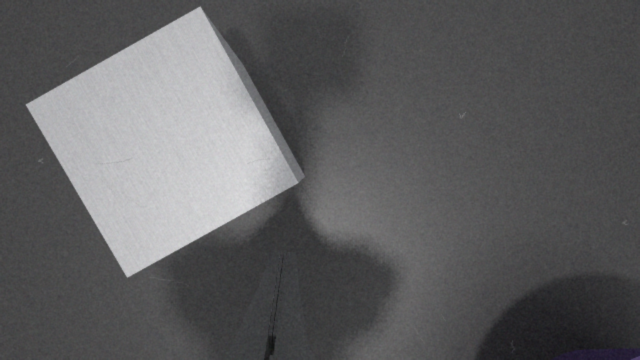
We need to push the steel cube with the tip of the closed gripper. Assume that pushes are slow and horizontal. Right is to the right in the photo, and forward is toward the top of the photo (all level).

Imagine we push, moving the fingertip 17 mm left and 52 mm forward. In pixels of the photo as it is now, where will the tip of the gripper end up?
(232, 108)

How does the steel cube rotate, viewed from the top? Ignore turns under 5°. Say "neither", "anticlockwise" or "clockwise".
anticlockwise
